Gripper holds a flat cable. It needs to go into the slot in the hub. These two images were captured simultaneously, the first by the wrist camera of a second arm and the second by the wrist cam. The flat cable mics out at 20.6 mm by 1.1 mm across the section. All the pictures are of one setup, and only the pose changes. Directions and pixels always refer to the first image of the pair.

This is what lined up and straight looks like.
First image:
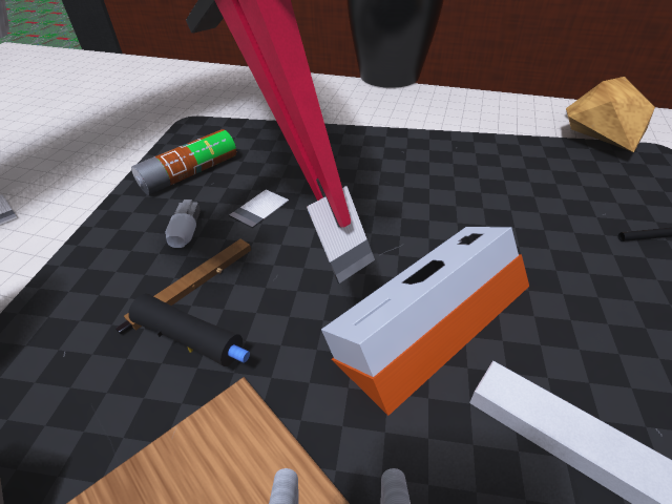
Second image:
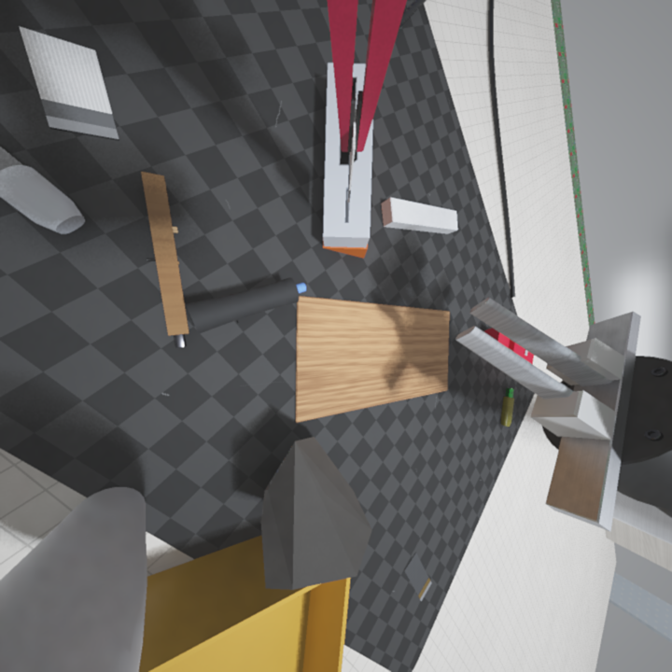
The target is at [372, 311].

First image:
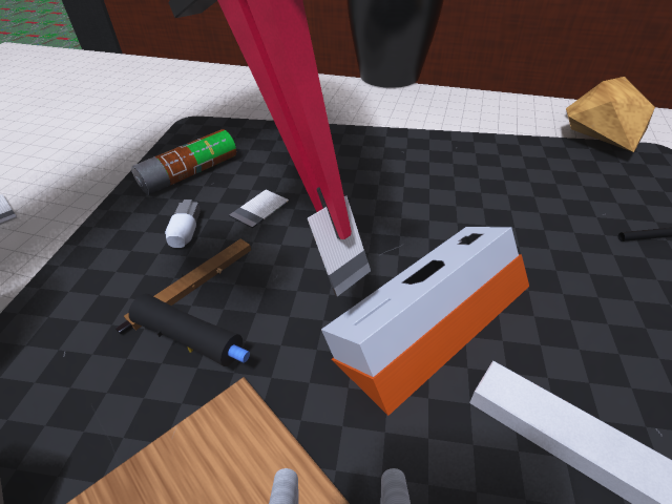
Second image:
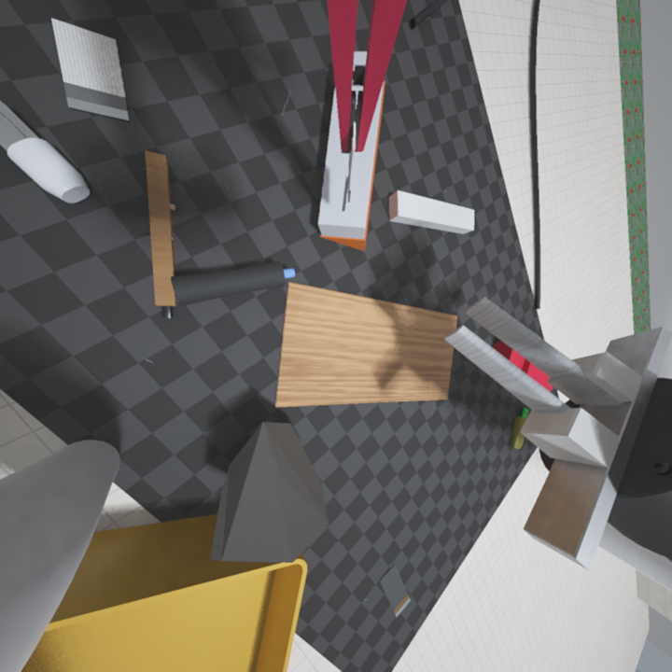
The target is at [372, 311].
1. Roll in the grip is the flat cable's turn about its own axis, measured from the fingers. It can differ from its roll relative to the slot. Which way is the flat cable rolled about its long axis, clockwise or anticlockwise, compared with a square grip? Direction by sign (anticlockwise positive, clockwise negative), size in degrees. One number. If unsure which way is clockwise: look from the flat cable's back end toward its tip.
0

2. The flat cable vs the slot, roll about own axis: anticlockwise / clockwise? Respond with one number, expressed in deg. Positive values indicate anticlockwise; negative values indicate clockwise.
+6

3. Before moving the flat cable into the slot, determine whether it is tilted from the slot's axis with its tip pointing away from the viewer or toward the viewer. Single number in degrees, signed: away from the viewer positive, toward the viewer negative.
+5

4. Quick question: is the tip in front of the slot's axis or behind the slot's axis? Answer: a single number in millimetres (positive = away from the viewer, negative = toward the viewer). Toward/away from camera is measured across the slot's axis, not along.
-6

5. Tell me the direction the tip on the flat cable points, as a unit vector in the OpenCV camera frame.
[0.30, 0.87, 0.40]

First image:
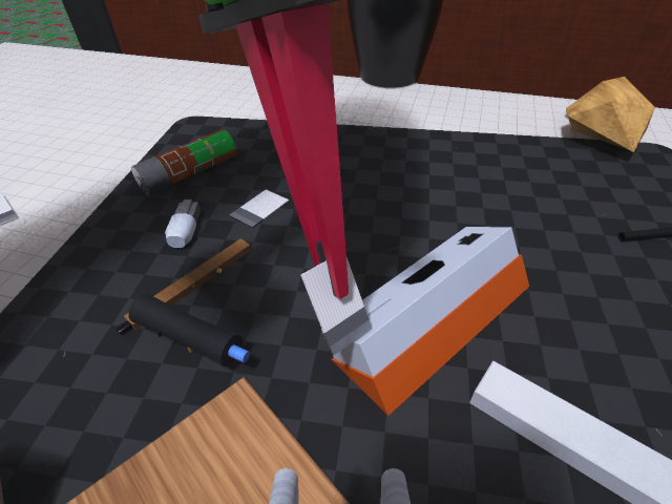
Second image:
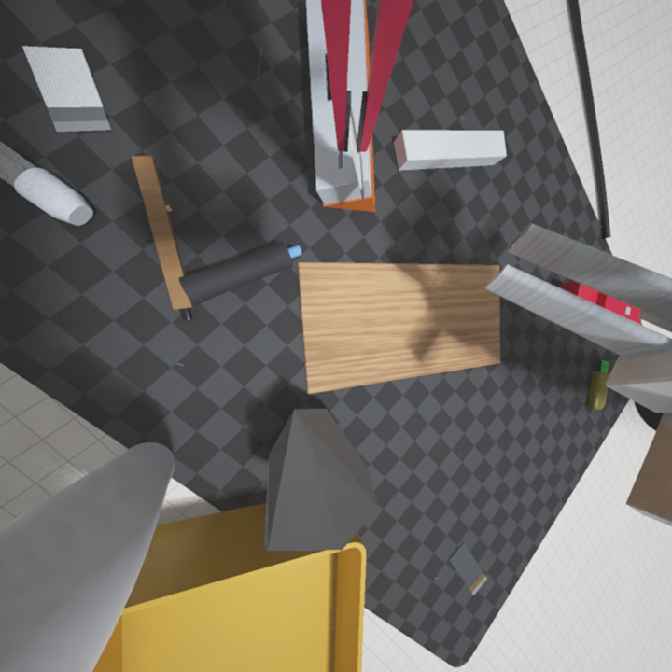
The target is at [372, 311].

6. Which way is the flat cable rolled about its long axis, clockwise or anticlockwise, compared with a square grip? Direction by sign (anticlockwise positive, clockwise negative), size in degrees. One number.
+6

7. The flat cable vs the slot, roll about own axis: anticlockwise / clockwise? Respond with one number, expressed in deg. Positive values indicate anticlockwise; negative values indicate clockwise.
+2

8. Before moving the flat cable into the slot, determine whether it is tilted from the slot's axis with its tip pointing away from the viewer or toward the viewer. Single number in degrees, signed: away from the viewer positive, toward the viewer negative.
-2

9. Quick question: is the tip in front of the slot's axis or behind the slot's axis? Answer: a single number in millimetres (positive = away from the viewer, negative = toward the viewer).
-20

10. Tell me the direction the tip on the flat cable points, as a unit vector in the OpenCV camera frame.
[0.32, 0.90, 0.29]

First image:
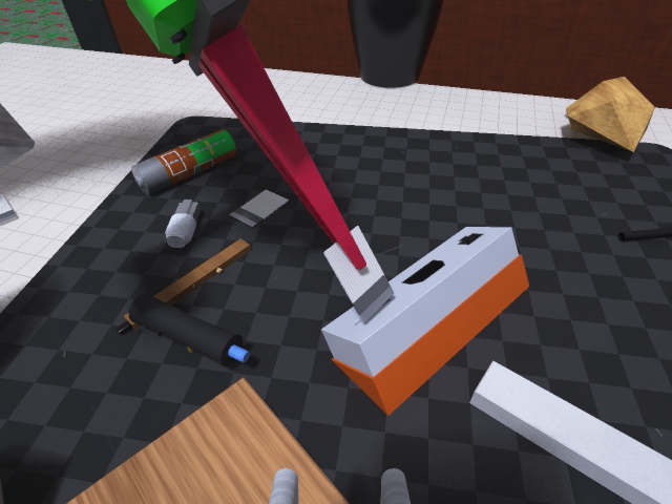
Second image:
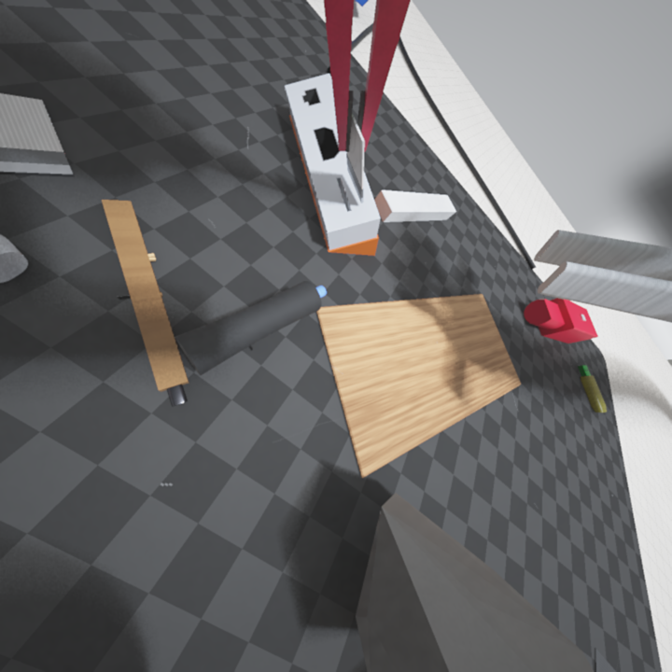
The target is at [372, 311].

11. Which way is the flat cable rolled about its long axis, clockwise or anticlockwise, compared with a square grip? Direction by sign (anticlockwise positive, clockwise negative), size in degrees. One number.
+22

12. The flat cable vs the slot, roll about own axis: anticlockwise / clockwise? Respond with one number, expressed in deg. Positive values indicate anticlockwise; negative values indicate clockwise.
+5

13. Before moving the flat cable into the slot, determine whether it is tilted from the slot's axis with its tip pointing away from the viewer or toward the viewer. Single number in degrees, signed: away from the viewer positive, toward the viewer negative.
-1

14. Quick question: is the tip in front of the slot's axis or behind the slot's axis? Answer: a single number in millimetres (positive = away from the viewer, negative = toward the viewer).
-5

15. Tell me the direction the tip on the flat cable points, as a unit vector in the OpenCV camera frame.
[0.47, 0.83, 0.29]

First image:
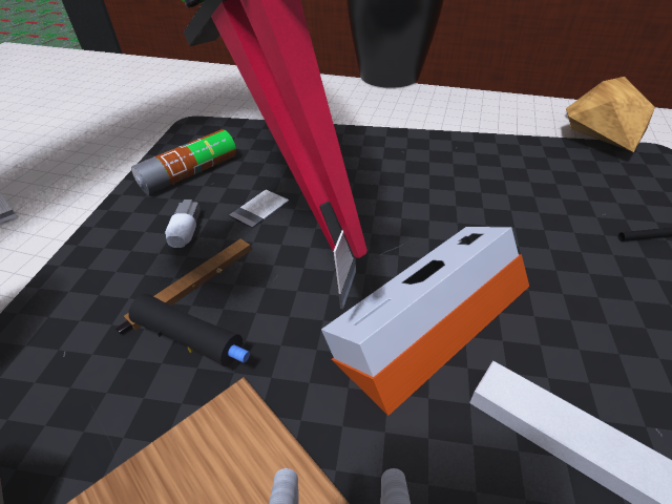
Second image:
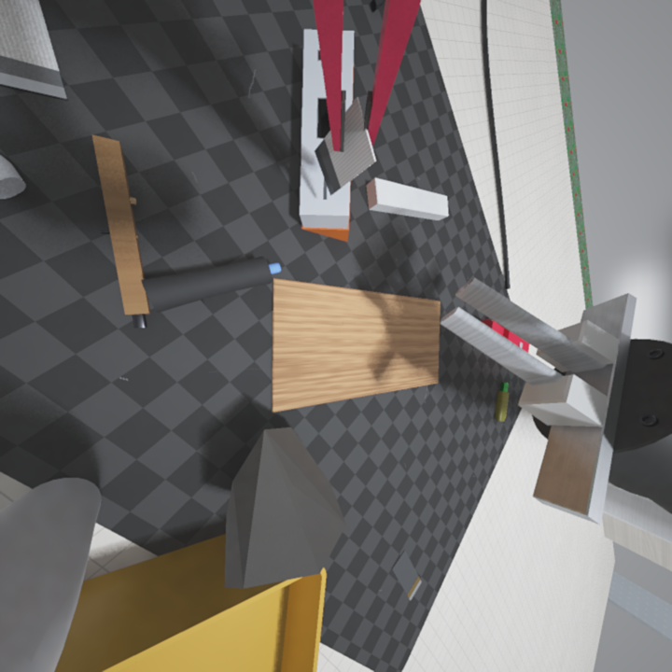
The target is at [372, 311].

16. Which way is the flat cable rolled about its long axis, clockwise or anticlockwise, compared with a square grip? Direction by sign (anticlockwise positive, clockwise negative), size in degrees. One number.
+29

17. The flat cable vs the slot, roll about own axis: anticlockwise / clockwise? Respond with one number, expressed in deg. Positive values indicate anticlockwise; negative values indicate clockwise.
+31

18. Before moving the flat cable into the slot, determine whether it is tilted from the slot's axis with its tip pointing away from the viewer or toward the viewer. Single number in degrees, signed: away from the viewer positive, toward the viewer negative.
+31

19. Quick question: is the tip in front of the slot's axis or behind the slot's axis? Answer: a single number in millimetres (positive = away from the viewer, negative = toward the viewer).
-4

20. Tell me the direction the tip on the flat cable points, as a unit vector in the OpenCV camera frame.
[0.07, 0.66, 0.75]
